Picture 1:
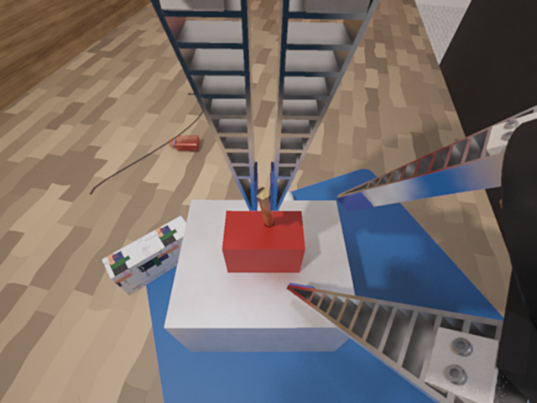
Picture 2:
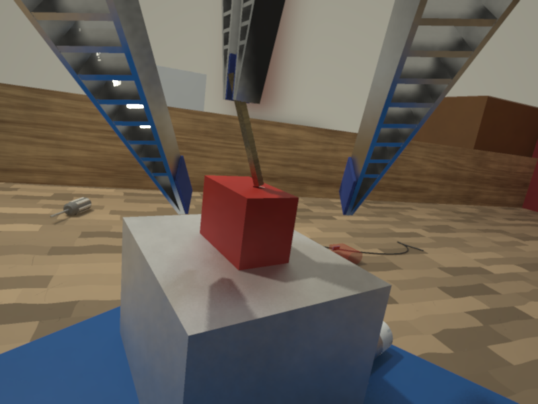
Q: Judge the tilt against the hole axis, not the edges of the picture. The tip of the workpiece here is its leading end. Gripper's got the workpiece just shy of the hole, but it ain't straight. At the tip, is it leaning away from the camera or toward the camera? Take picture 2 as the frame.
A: Away
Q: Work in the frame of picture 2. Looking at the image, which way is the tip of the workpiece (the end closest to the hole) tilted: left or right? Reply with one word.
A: right
